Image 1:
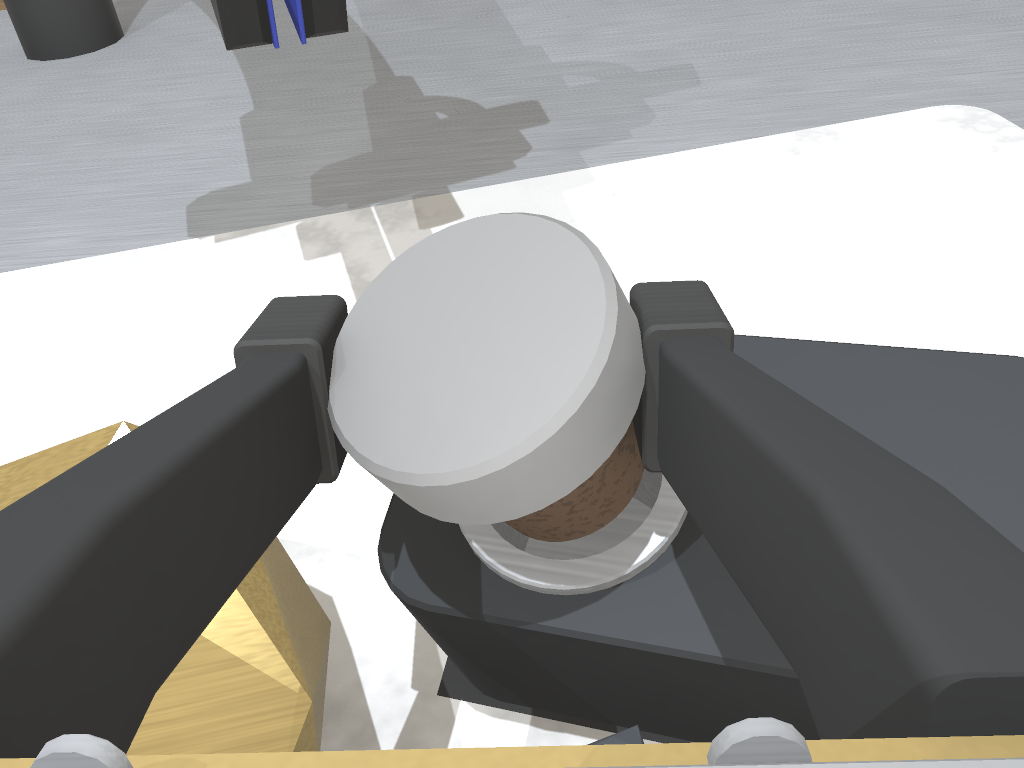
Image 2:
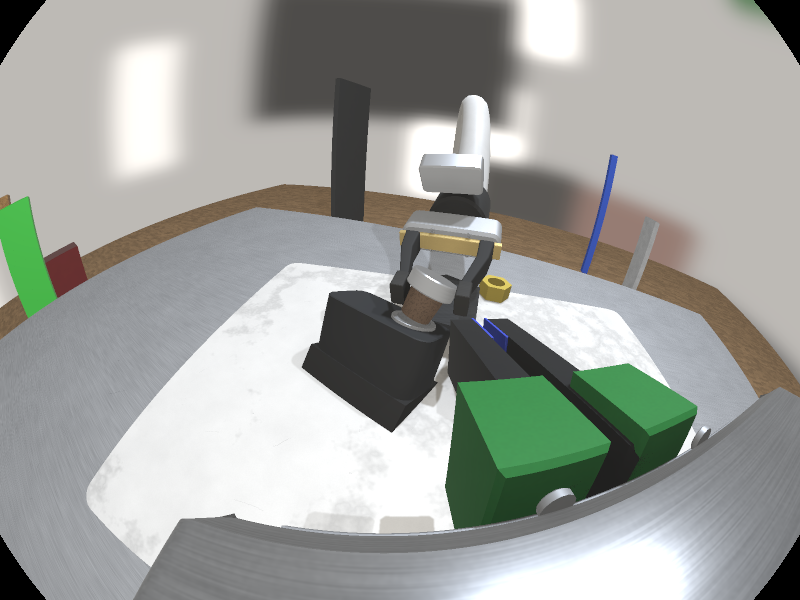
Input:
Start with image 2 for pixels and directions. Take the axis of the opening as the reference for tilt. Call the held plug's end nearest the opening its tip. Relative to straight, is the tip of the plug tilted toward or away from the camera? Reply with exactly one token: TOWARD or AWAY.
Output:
AWAY
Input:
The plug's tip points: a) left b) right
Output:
a
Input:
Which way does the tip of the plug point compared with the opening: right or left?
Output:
Left
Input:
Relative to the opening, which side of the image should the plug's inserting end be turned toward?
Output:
Right
